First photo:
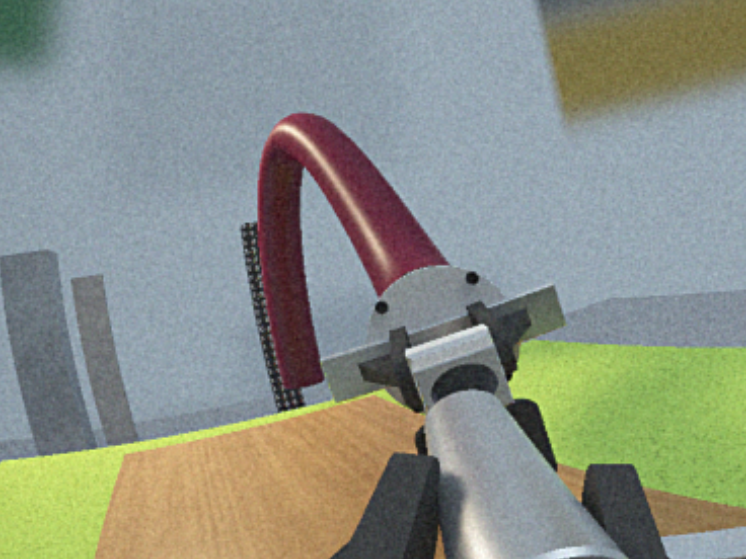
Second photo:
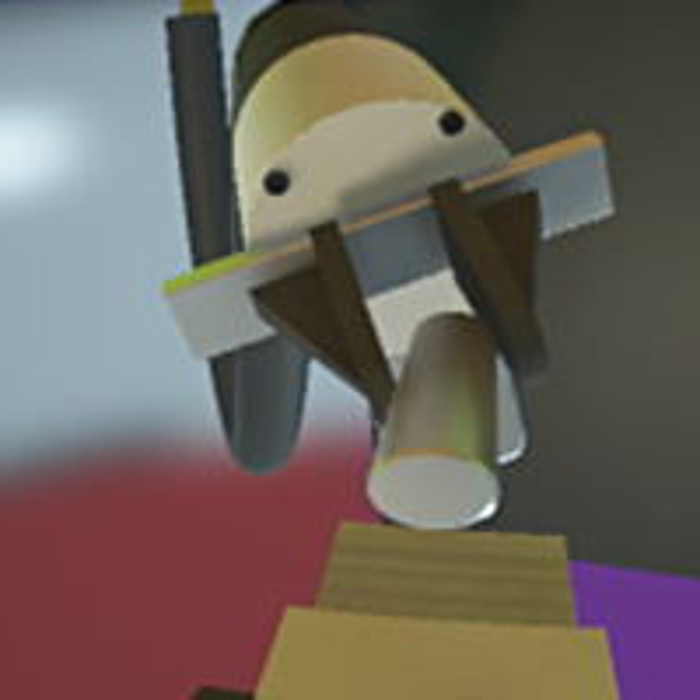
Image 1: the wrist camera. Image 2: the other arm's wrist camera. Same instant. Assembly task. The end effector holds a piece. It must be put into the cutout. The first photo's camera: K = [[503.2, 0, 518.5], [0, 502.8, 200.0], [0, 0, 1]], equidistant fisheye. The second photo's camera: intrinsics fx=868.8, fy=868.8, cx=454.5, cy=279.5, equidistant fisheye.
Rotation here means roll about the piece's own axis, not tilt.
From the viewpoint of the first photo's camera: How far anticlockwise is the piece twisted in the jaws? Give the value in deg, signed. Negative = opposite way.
20
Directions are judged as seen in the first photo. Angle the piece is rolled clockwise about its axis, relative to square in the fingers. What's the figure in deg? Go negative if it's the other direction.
-20
